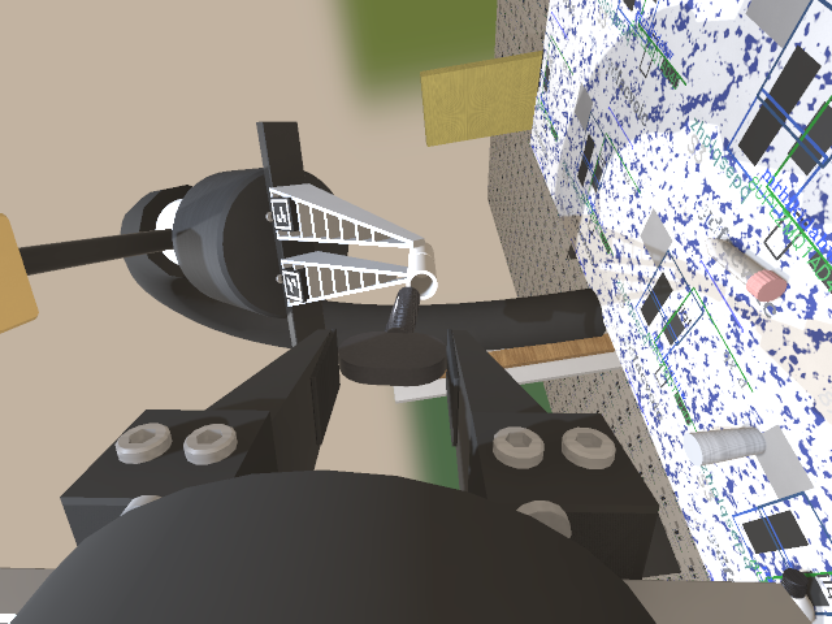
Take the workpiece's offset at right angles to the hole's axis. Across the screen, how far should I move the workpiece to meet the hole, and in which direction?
4.3 mm to the right

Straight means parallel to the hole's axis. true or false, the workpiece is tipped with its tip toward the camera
true

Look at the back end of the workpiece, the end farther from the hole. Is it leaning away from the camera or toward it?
Away

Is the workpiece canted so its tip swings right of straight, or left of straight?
Right

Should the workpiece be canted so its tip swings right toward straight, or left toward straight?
Left

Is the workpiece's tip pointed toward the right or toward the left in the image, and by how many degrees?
Toward the right, 4.2°
